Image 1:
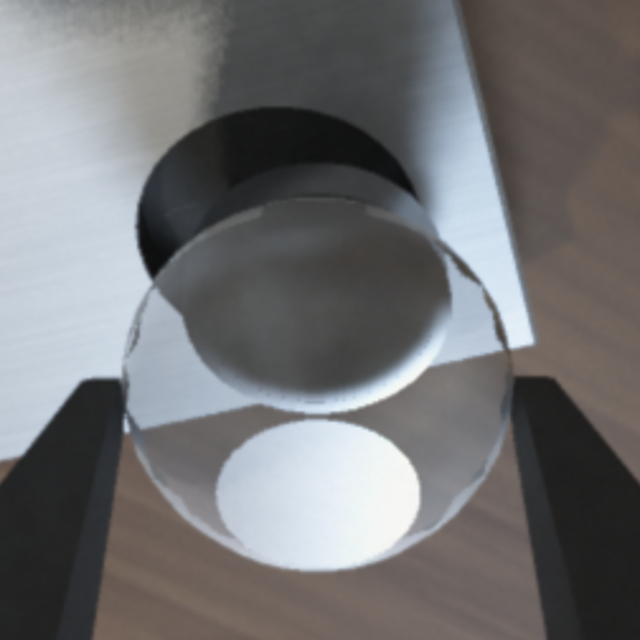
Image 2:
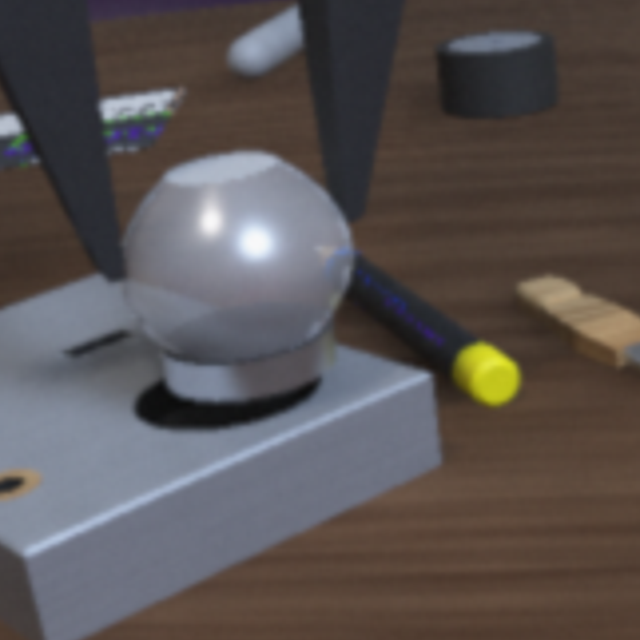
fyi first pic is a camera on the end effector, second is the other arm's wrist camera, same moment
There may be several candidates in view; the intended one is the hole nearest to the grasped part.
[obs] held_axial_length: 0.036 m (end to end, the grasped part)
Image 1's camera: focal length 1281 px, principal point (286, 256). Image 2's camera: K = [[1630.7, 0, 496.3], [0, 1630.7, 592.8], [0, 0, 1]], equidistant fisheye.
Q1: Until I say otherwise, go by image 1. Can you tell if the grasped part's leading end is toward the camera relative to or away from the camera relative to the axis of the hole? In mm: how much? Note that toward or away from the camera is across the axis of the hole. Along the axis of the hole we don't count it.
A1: away, 2.4 mm

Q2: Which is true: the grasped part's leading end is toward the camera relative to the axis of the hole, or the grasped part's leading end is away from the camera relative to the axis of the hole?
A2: away

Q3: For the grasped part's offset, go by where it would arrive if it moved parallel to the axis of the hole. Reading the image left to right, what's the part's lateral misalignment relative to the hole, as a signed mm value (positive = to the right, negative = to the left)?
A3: +3.9 mm

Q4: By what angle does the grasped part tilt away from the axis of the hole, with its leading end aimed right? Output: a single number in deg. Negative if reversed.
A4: 0
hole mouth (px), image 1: (278, 235)
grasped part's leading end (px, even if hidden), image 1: (316, 255)
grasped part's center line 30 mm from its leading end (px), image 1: (317, 450)
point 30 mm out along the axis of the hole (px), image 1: (271, 426)
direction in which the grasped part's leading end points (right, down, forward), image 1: [0.02, -0.56, 0.83]
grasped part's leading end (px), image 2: (255, 389)
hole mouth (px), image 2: (227, 391)
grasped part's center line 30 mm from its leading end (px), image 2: (226, 204)
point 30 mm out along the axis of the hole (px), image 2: (197, 208)
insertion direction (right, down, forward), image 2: [0.09, 0.87, 0.49]
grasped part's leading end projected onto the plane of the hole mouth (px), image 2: (255, 390)
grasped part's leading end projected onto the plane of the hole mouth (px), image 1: (316, 254)
